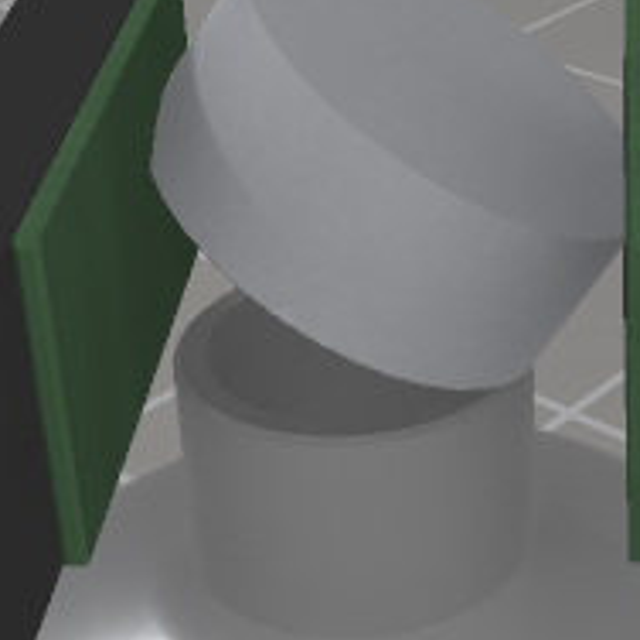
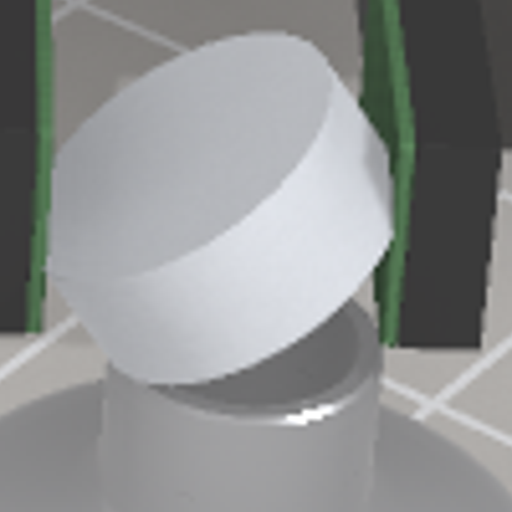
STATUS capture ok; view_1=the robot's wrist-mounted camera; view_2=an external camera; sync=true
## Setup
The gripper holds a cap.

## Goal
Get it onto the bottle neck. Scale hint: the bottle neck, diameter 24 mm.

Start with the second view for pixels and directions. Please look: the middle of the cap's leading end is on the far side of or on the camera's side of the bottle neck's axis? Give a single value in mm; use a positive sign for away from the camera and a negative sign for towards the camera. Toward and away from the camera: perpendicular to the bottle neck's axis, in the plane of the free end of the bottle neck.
-0.2
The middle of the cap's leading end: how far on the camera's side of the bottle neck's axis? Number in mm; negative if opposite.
+0.2
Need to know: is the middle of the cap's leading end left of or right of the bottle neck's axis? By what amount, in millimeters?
0.1 mm left
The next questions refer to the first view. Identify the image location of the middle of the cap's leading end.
[350, 228]
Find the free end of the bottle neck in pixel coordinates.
[355, 339]
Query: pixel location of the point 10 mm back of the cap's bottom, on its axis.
[431, 112]
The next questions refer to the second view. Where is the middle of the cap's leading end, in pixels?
[252, 261]
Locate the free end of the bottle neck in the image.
[246, 337]
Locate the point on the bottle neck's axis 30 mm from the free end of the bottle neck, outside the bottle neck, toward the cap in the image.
[272, 47]
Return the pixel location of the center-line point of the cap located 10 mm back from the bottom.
[194, 179]
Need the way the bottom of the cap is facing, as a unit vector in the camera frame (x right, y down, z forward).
[0.53, 0.70, 0.48]
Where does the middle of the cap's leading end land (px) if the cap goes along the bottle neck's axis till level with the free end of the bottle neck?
[245, 339]
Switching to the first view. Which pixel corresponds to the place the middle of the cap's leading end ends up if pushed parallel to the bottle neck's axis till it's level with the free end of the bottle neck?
[356, 337]
